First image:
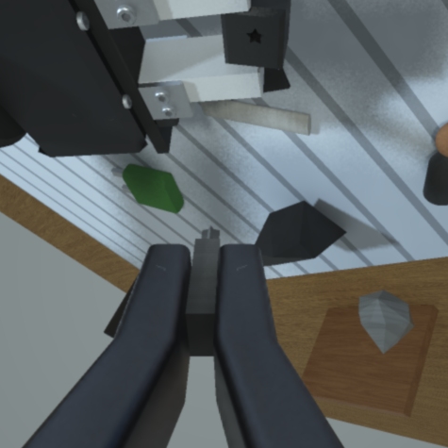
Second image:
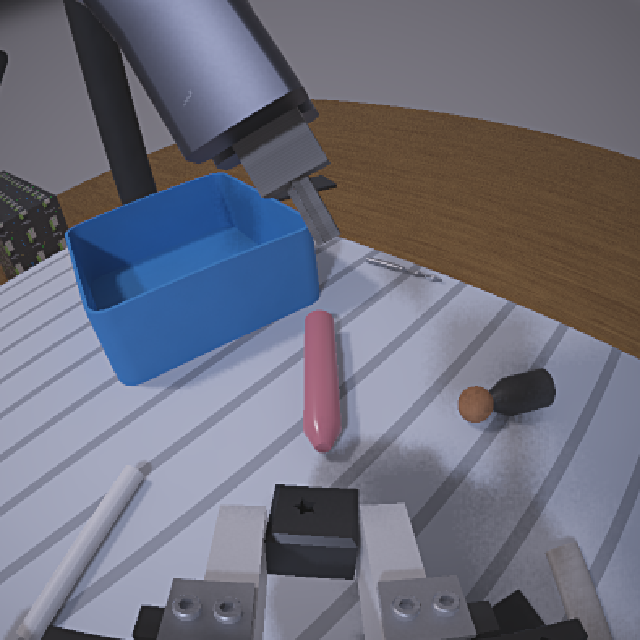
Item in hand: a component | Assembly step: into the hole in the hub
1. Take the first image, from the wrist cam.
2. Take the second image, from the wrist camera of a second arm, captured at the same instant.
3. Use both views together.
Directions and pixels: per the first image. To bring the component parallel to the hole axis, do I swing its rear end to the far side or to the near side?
far side
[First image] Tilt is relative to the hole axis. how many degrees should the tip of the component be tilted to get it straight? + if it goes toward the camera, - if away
+32°
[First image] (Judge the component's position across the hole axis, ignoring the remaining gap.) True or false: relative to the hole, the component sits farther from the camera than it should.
True
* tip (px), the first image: [211, 232]
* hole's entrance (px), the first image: [255, 36]
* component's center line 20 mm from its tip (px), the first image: [207, 279]
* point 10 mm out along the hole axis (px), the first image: [249, 60]
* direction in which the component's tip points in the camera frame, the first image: [0.00, -0.63, 0.78]
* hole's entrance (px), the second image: [305, 506]
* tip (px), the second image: [330, 239]
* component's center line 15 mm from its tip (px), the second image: [289, 166]
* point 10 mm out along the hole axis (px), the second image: [305, 479]
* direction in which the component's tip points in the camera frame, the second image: [0.48, 0.86, 0.18]
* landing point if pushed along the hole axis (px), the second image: [324, 509]
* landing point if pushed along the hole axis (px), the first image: [253, 49]
